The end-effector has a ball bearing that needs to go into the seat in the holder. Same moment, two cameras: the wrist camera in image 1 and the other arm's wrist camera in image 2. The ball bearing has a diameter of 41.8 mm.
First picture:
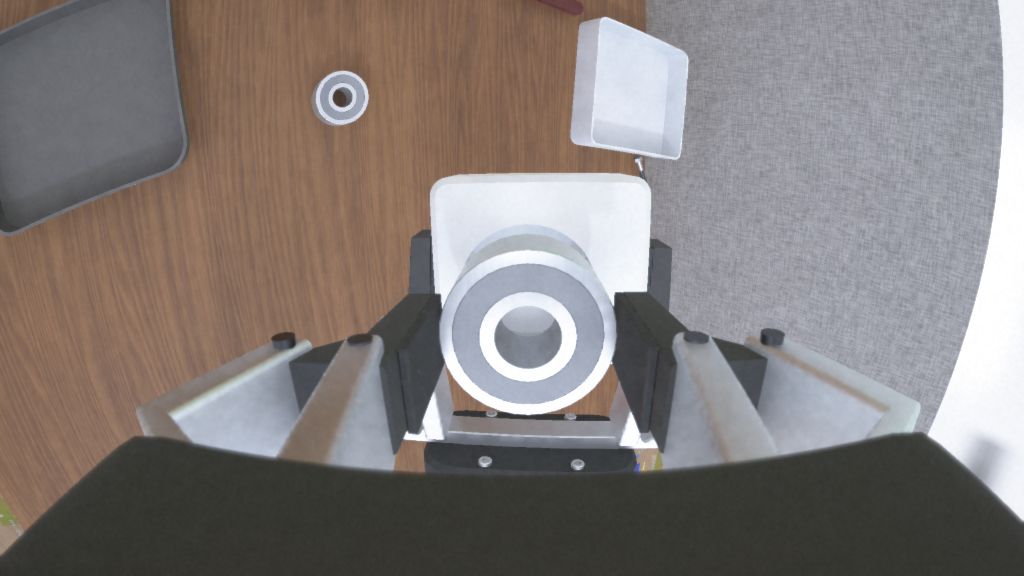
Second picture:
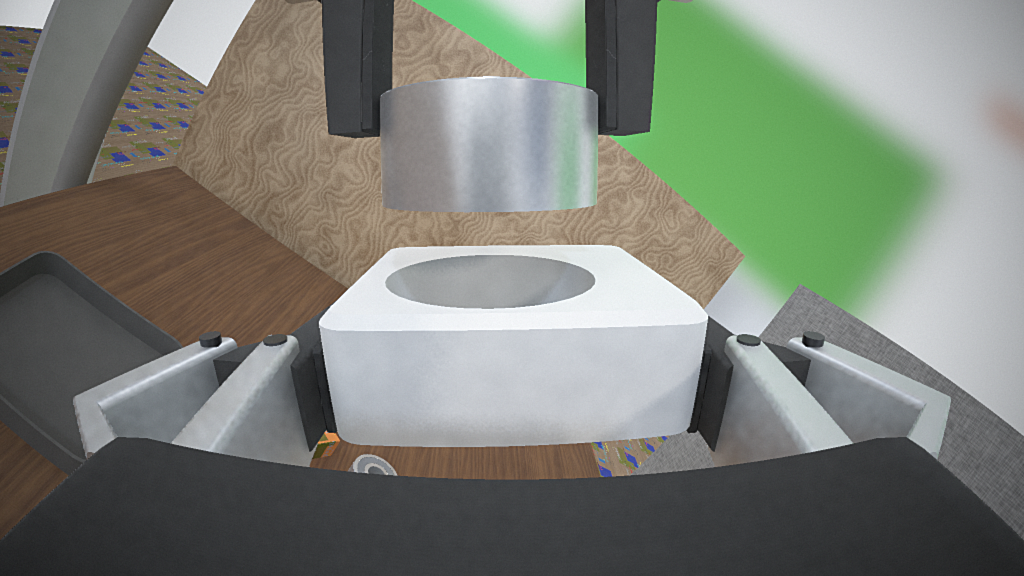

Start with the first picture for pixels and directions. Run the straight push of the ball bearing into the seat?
Yes. It's lined up and straight, so guide it straight in.
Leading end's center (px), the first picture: (527, 309)
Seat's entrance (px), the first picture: (527, 293)
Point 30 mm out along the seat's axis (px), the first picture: (528, 329)
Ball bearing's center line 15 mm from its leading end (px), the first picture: (528, 329)
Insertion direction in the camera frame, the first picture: [0.03, -0.28, 0.96]
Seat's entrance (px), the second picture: (490, 275)
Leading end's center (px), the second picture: (489, 200)
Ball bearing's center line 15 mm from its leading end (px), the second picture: (489, 124)
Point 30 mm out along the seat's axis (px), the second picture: (489, 125)
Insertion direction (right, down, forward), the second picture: [0.00, 0.96, 0.27]
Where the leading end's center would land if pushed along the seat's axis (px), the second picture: (490, 275)
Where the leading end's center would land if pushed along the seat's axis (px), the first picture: (527, 293)
